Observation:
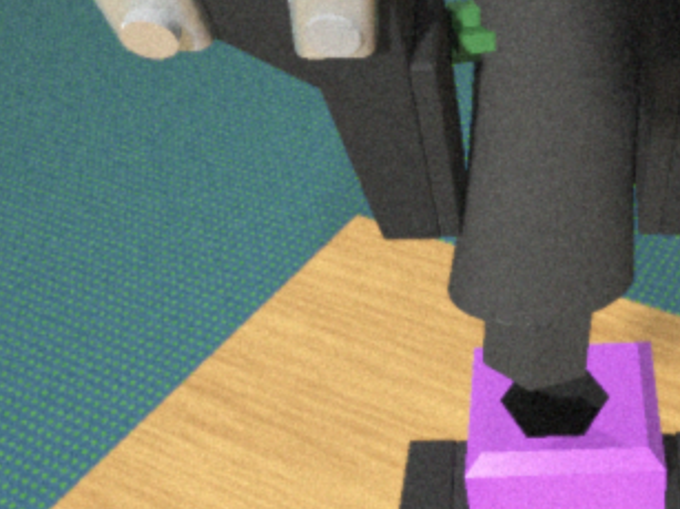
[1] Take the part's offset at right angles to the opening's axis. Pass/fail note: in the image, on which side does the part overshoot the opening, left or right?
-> Left
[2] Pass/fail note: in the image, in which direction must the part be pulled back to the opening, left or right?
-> Right
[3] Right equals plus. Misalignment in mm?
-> -2.0 mm
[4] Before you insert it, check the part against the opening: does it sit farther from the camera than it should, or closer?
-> Closer
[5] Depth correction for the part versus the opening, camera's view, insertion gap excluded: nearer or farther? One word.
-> farther
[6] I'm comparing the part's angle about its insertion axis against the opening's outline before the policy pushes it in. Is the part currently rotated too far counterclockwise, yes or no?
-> Yes.
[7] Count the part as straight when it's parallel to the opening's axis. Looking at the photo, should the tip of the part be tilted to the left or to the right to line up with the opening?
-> To the right.
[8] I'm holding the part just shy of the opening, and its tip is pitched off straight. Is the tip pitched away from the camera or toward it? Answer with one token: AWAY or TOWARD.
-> TOWARD
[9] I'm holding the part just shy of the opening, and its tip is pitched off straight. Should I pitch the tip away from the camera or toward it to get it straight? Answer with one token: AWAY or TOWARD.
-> AWAY
